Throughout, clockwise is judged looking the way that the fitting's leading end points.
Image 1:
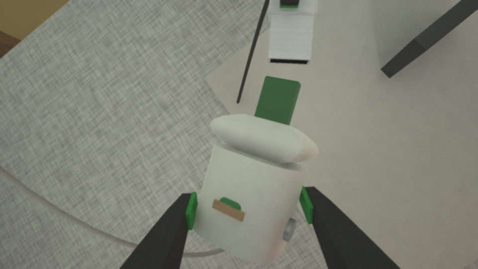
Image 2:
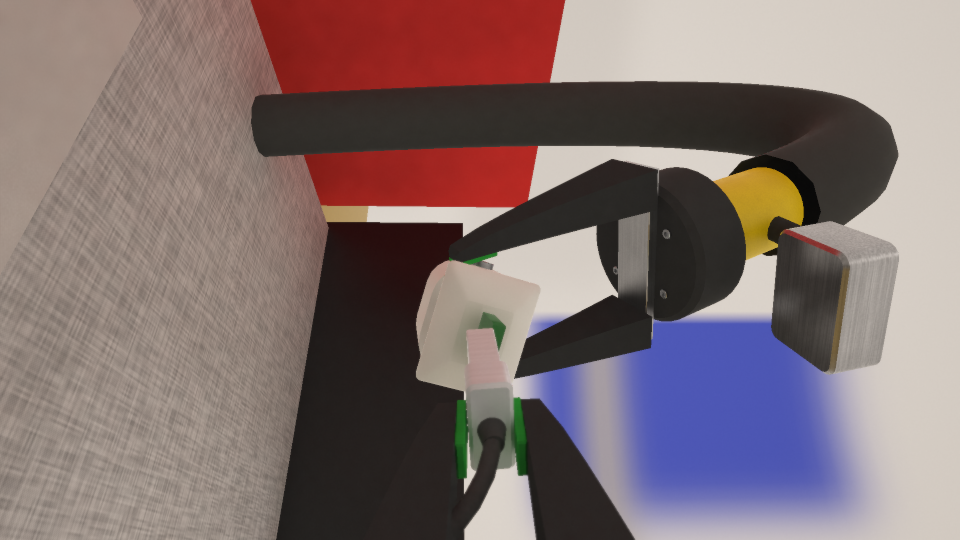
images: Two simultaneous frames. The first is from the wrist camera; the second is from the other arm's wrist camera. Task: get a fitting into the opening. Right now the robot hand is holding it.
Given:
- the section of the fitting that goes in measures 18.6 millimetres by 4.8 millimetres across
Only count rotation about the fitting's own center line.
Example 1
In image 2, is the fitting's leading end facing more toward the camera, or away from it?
Toward
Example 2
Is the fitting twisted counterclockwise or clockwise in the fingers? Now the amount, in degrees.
Counterclockwise, 27°
